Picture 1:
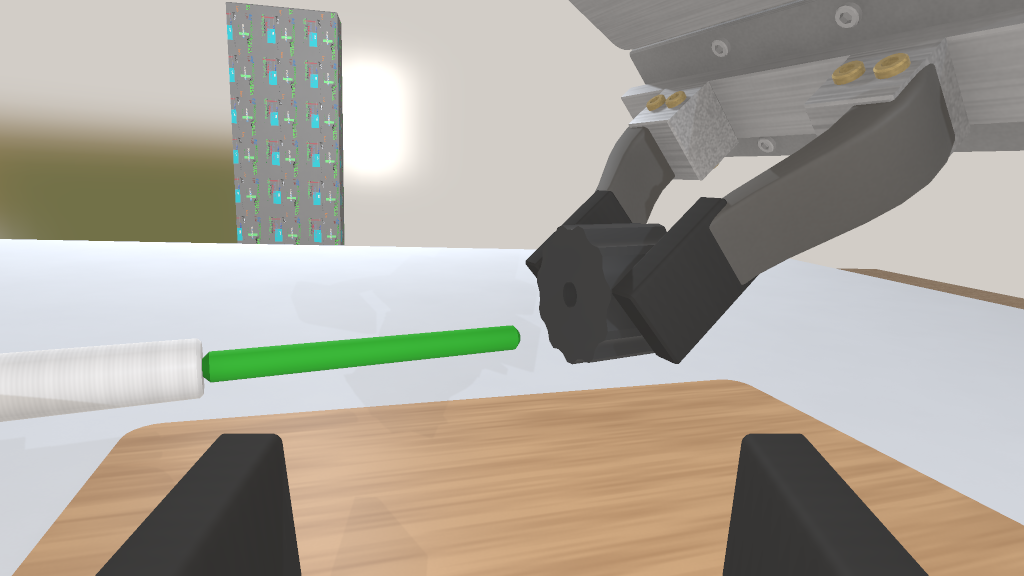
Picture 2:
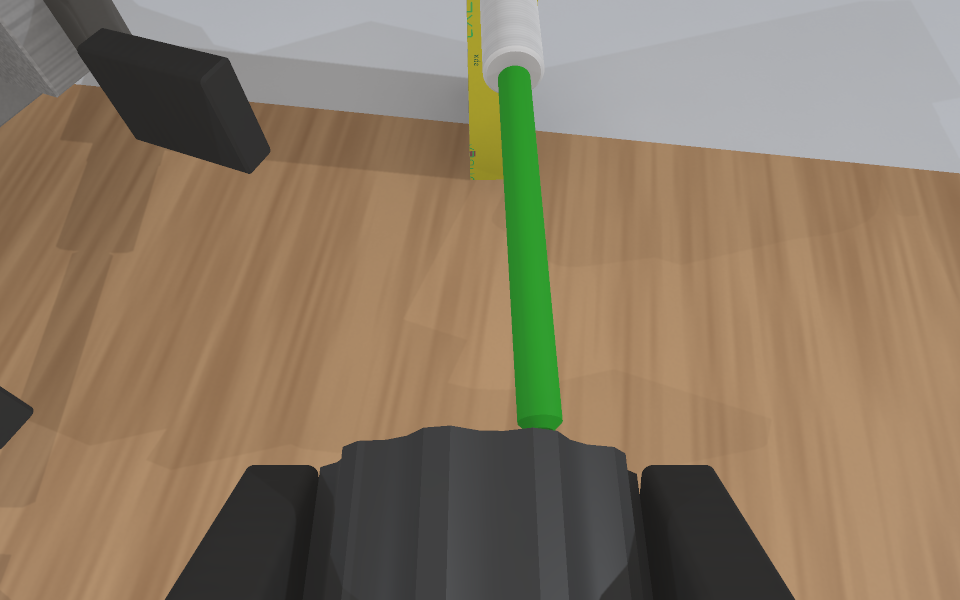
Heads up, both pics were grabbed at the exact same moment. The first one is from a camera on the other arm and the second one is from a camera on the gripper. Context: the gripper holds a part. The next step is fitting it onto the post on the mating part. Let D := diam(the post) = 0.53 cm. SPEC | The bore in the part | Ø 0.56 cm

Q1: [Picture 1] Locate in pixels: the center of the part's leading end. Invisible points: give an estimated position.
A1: (569, 294)
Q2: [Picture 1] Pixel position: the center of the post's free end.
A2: (517, 336)
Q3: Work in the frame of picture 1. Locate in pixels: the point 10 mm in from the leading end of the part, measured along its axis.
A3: (609, 291)
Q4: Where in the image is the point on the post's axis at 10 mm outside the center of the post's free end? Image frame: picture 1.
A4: (556, 333)
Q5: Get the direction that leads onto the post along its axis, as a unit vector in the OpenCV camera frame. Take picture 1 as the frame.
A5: [-0.89, 0.05, -0.45]
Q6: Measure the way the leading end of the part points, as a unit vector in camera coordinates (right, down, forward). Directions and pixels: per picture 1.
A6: [-0.90, 0.07, -0.42]
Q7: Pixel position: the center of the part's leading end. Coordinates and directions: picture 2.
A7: (478, 480)
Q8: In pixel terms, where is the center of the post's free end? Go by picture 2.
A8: (540, 431)
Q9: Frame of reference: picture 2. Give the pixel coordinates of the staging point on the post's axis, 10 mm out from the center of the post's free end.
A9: (547, 521)
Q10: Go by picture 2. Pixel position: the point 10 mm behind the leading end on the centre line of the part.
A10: (478, 594)
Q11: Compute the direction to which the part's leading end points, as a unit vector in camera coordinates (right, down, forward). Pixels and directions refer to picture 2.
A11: [0.00, -0.85, 0.52]
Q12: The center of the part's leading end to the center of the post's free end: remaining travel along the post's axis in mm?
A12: 8 mm
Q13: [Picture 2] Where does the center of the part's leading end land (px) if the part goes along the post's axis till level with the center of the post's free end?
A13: (476, 400)
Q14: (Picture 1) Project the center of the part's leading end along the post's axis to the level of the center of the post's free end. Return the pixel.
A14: (536, 296)
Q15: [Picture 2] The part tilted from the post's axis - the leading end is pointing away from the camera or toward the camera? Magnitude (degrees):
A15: Away, 2°
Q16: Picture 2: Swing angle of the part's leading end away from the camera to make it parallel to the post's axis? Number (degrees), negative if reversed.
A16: -2
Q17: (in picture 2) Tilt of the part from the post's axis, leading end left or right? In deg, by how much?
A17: Right, 1°
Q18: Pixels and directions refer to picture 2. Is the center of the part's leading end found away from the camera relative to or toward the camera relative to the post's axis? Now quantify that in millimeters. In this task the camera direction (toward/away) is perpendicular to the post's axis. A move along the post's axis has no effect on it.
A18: Toward, 11 mm
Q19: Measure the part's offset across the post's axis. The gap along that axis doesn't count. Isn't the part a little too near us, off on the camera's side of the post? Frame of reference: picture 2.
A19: Yes
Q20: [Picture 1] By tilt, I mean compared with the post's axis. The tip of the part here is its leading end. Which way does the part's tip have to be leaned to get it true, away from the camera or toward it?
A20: Toward
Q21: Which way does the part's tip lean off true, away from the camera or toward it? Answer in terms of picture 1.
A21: Away
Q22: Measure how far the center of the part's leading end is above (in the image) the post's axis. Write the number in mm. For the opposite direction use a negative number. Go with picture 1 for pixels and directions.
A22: 8
